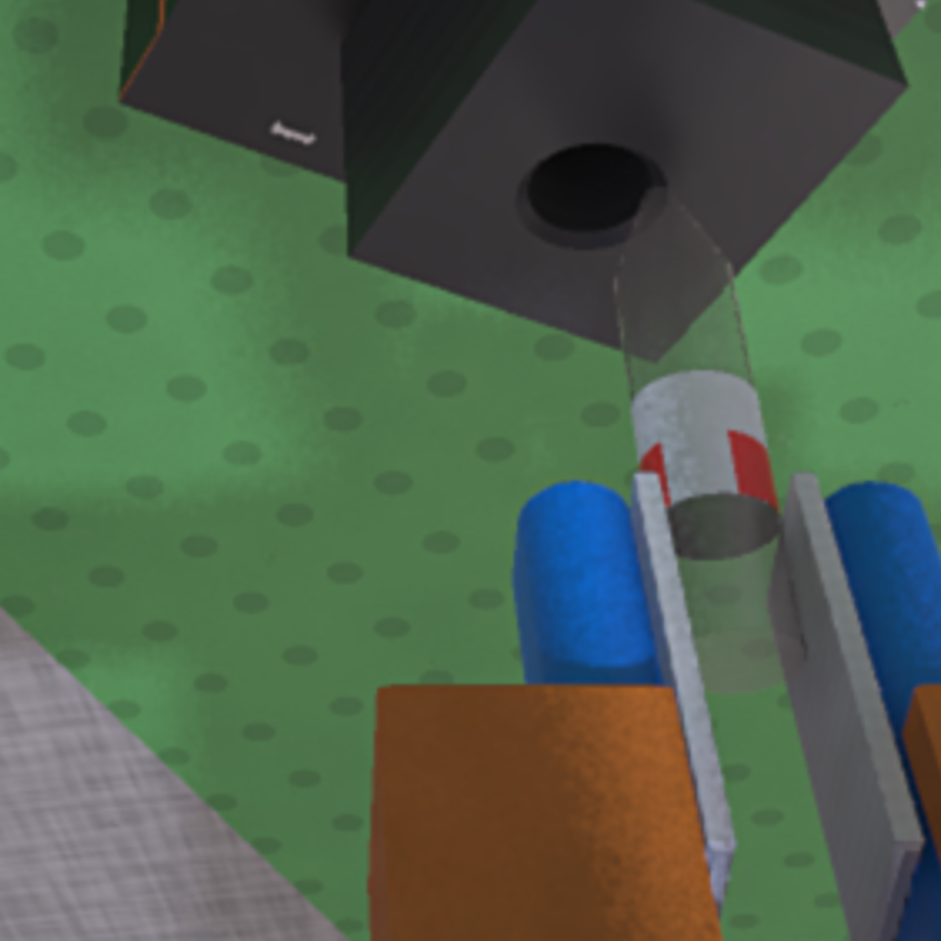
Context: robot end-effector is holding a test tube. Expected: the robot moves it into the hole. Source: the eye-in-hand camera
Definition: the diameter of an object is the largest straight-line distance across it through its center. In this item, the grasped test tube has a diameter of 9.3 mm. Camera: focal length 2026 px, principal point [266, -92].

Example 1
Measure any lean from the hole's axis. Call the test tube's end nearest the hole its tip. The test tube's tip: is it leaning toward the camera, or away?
toward

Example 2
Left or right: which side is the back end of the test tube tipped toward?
Left

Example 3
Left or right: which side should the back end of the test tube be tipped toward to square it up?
Right

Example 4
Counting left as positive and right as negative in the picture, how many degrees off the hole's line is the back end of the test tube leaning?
1.7°

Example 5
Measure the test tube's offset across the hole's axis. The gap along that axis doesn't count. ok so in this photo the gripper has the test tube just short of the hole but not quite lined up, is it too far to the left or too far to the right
too far to the right
